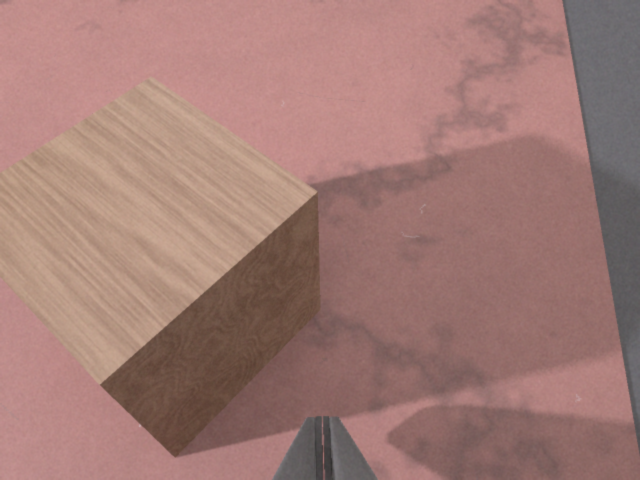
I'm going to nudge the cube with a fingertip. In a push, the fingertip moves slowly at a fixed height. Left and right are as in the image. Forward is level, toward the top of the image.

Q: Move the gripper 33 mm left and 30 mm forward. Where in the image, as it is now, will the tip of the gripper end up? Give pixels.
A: (207, 324)

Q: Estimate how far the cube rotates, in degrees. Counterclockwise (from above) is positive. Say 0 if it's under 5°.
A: 0

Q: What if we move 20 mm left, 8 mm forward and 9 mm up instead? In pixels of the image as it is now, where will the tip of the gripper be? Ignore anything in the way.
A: (242, 388)

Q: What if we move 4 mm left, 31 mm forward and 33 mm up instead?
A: (302, 259)

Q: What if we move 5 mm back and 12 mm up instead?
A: (322, 440)
